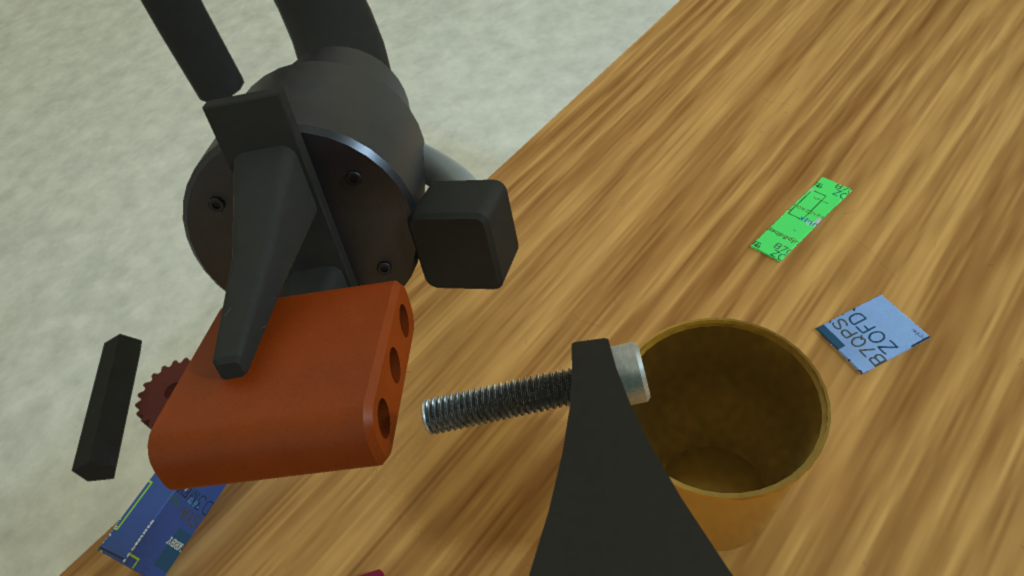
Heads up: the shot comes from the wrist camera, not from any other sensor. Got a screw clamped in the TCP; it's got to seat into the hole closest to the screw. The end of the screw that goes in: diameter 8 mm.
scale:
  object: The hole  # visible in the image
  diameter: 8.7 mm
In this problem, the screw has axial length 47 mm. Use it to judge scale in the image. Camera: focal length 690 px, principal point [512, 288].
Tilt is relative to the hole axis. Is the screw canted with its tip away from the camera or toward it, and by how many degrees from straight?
Tip away from the camera, 5°

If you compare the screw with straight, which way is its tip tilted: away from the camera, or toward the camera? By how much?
Away from the camera, 5 degrees

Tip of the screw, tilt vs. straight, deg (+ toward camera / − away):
-5°

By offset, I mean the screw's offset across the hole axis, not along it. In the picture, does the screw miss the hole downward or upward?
It misses downward in the picture.

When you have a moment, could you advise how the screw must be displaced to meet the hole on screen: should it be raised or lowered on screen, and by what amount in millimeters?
Raised, 0.9 mm

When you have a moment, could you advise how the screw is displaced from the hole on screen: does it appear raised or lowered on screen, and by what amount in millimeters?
Lowered, 0.9 mm

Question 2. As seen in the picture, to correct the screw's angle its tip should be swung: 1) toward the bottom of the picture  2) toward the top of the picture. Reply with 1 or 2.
2
